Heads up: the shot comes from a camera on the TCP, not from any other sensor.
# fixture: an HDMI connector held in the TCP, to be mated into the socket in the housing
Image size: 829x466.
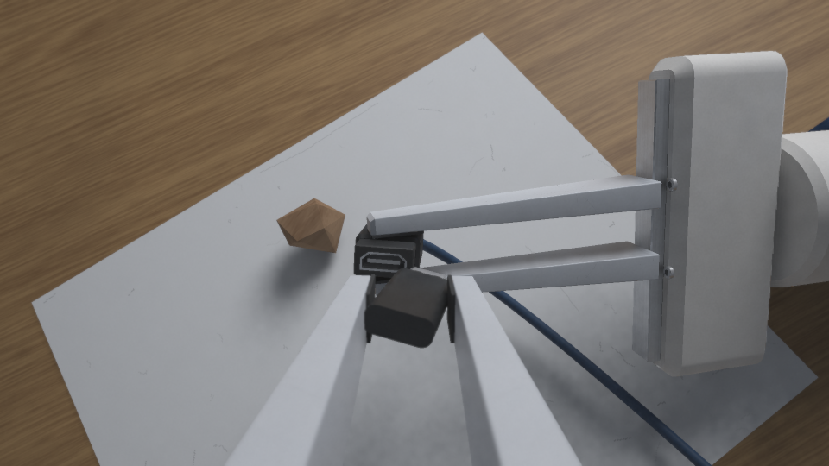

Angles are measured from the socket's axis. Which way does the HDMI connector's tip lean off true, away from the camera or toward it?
Toward
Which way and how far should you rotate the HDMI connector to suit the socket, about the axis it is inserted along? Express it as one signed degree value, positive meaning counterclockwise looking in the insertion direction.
+9°
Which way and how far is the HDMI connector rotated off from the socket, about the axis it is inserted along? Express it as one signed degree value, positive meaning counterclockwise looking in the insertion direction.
-9°
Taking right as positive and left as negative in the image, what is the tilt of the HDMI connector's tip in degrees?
6°
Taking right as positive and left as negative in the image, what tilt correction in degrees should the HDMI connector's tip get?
-6°
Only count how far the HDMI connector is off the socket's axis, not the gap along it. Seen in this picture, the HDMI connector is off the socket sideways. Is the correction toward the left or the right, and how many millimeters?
Toward the left, 16 mm
